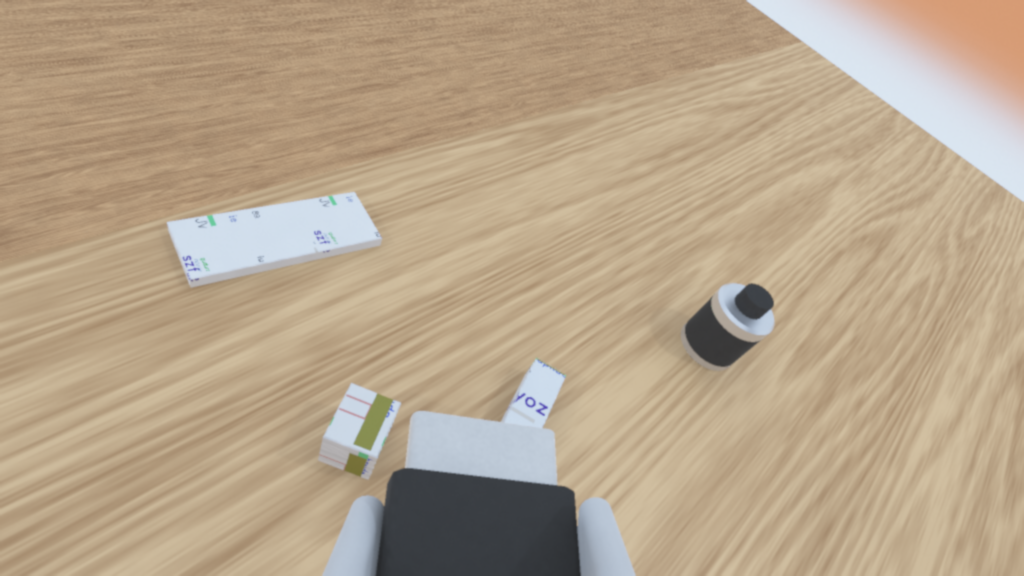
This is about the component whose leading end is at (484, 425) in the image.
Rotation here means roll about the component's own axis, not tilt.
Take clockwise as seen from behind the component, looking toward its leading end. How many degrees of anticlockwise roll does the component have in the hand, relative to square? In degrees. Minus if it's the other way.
-16

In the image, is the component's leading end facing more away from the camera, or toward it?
away
